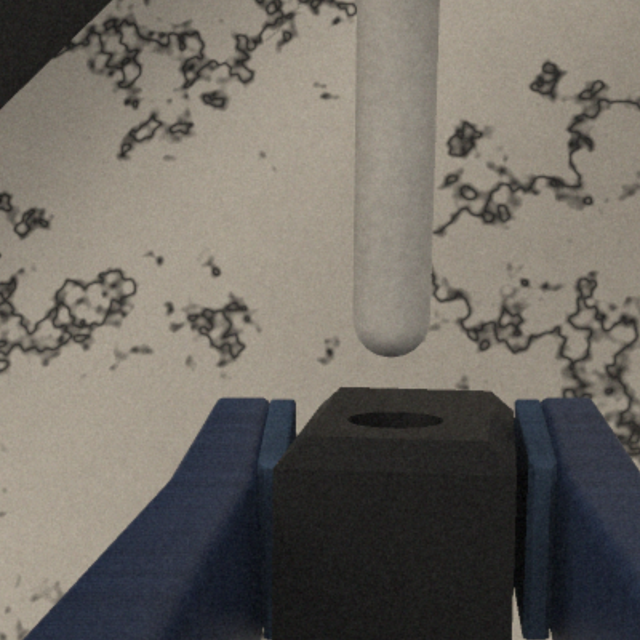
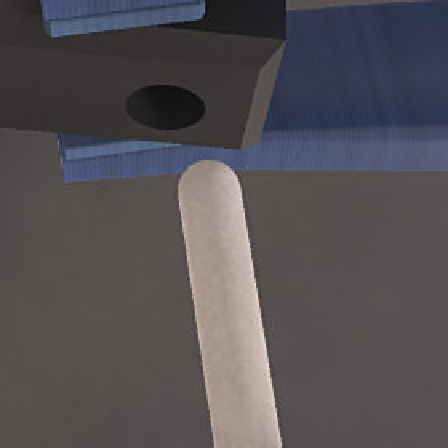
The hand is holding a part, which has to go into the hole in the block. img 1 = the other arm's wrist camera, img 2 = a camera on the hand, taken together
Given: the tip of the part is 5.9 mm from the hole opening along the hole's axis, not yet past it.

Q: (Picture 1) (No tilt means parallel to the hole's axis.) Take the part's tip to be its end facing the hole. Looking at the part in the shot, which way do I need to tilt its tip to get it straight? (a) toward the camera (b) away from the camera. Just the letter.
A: a
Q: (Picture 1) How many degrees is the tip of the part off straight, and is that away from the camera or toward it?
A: 9°, away from the camera
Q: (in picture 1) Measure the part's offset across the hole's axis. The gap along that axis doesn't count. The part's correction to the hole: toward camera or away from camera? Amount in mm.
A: Away from camera, 4 mm.
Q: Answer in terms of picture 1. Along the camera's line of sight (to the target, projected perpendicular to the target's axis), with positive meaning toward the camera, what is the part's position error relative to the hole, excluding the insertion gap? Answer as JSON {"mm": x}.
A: {"mm": 4}
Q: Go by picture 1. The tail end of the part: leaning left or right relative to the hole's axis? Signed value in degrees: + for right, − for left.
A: 0
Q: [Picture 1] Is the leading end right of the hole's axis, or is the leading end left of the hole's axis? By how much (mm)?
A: 1 mm left
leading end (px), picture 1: [390, 355]
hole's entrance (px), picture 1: [395, 419]
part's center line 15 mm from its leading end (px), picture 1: [394, 166]
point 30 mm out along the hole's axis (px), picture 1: [402, 47]
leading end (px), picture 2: [205, 164]
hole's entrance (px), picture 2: [165, 107]
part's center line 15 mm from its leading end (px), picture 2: [226, 301]
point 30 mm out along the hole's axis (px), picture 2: [154, 387]
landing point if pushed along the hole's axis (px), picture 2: [206, 113]
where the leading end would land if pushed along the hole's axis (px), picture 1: [389, 428]
